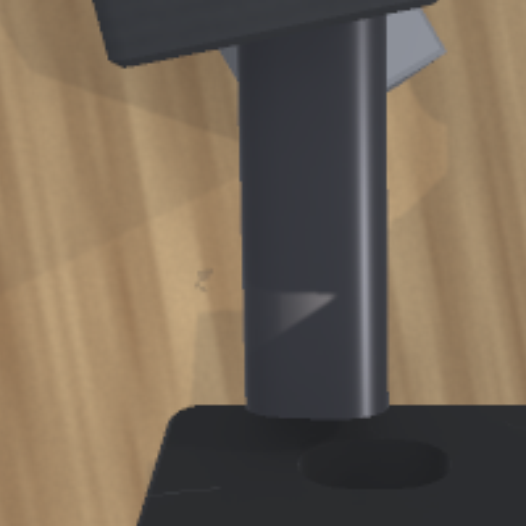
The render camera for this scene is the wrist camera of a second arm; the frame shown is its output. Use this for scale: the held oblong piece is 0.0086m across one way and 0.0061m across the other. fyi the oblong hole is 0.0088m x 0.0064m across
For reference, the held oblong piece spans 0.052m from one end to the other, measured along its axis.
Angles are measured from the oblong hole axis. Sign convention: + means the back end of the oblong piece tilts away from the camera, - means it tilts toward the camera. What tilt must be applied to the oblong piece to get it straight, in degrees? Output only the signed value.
-10

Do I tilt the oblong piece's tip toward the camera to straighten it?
No.

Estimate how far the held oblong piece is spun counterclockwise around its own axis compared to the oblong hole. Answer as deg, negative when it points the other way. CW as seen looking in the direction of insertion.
-9

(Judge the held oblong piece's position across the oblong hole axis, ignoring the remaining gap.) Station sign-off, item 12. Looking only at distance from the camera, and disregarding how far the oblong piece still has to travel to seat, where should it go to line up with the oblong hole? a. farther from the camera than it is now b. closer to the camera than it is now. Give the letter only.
b

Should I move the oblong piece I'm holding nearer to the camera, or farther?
I should move it nearer.

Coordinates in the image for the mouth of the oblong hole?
(374, 463)

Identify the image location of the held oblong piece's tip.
(317, 406)

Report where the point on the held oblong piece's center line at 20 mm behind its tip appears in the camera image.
(312, 65)

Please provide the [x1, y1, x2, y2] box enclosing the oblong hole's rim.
[298, 439, 450, 488]

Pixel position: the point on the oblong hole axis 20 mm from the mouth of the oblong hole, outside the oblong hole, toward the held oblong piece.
(373, 122)

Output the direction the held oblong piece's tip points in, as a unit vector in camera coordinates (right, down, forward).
[0.01, 0.98, 0.19]

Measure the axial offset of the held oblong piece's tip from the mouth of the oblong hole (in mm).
1.7 mm

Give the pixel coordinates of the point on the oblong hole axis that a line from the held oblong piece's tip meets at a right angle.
(374, 436)

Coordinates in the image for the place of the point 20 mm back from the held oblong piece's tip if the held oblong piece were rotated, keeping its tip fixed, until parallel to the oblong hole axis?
(311, 73)

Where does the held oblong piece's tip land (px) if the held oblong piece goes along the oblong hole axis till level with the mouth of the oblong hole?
(317, 431)
